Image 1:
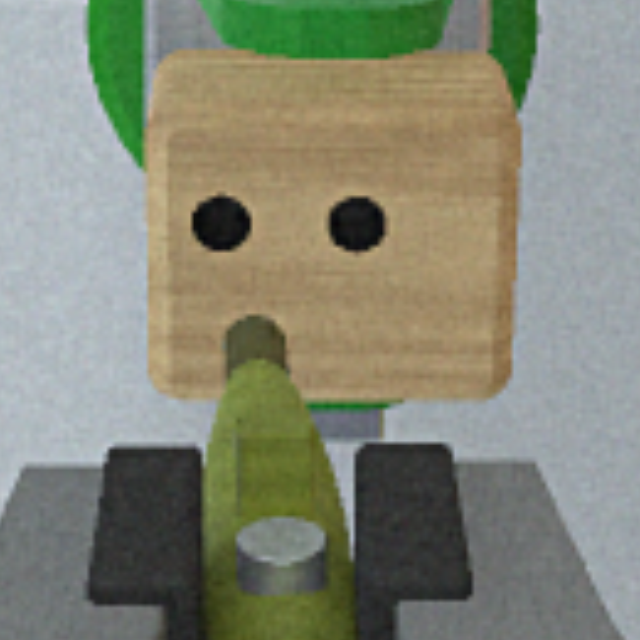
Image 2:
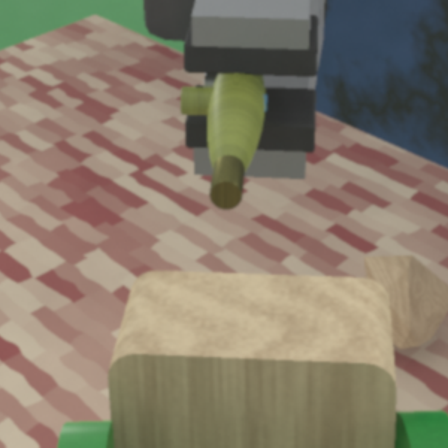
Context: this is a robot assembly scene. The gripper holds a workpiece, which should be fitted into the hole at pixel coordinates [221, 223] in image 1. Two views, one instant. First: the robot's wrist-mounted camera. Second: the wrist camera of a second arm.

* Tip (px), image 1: [254, 343]
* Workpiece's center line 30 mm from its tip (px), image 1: [274, 546]
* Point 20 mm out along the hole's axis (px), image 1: [216, 322]
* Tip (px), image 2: [225, 195]
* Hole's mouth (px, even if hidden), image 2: [228, 311]
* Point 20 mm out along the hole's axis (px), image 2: [241, 216]
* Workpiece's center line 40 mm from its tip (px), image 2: [239, 84]
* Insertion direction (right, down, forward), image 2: [-0.09, 0.36, -0.93]
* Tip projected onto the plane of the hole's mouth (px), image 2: [202, 332]
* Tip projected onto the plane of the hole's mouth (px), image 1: [256, 191]

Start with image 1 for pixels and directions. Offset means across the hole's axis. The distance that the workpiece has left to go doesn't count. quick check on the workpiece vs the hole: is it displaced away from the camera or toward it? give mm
toward the camera, 3.1 mm

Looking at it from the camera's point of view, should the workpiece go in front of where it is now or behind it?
behind

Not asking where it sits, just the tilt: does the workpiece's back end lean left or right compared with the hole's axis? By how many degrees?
Right, 3°

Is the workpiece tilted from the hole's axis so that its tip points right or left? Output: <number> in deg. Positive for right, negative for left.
-3

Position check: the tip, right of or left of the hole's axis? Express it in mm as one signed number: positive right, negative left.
2.9

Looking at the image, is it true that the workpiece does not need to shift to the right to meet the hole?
Yes

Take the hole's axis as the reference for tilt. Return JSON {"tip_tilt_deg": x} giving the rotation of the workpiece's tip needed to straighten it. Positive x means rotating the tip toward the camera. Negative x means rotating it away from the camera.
{"tip_tilt_deg": 2}

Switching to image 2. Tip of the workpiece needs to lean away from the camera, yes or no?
Yes

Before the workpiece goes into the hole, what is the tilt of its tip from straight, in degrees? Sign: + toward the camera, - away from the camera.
+3°

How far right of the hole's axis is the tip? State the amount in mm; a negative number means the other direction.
-2.5

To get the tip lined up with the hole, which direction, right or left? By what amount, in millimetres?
Right, 2.5 mm
